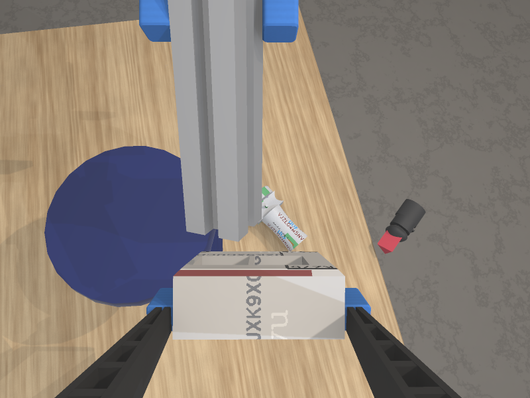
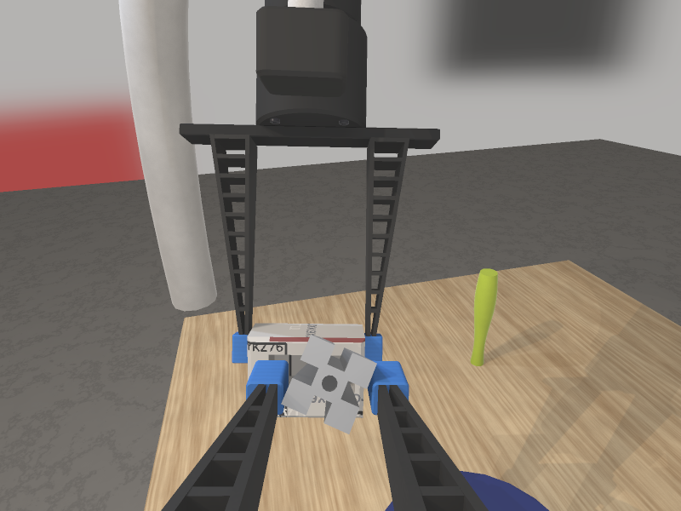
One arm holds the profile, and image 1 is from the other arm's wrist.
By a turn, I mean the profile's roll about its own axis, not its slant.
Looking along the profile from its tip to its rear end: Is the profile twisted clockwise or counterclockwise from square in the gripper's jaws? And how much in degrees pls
22° counterclockwise
